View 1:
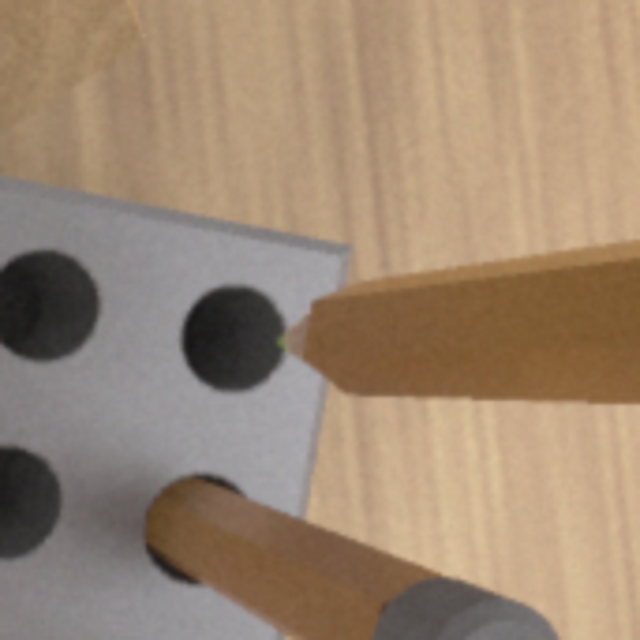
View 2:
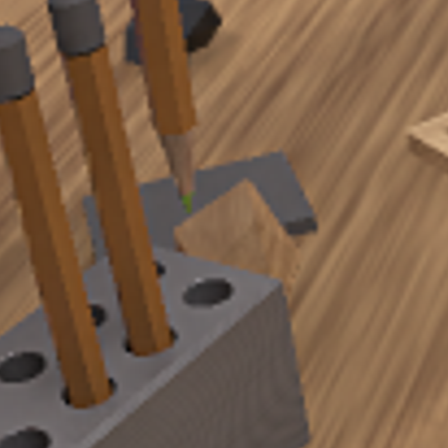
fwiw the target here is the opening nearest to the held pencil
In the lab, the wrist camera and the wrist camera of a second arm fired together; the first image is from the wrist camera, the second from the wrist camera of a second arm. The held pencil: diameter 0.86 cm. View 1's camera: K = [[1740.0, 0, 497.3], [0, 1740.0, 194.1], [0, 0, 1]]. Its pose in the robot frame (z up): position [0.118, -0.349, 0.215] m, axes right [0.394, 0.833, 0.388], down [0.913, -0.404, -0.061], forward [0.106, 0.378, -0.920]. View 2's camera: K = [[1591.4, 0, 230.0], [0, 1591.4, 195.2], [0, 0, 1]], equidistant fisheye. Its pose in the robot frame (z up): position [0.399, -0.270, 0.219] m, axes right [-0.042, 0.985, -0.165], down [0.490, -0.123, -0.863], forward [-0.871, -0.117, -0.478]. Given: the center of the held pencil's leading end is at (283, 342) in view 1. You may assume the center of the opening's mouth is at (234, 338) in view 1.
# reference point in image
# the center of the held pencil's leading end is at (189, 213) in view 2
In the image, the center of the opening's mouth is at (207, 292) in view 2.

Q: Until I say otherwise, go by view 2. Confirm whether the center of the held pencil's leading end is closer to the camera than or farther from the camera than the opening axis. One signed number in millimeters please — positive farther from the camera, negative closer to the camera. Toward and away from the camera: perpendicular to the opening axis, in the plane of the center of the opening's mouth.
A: 0.2

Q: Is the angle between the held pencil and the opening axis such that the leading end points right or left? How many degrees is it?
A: 2° left

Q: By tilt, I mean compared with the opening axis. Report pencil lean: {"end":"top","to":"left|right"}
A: {"end":"top","to":"right"}
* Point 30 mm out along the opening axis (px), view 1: (330, 344)
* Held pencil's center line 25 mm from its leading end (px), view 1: (385, 335)
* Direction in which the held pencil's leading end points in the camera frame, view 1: [-0.40, 0.09, 0.91]
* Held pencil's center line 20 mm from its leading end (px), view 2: (173, 118)
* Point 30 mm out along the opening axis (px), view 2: (179, 158)
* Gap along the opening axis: 18.0 mm
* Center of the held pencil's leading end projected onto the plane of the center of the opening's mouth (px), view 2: (205, 292)
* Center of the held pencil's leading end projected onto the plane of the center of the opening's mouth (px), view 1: (230, 338)
